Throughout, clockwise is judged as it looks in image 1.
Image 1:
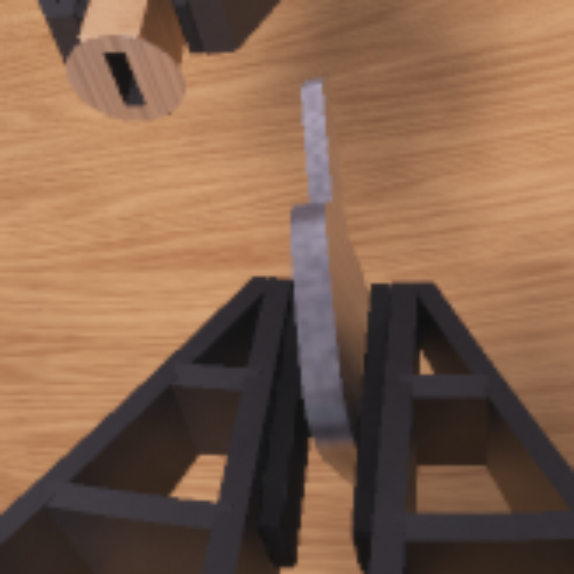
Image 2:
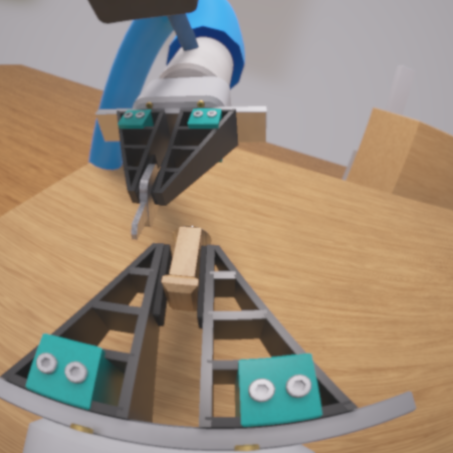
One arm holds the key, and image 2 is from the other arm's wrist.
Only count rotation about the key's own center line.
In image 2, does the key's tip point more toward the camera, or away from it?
toward
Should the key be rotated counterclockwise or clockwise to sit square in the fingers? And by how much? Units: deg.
5 deg clockwise
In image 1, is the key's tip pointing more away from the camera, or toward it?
away
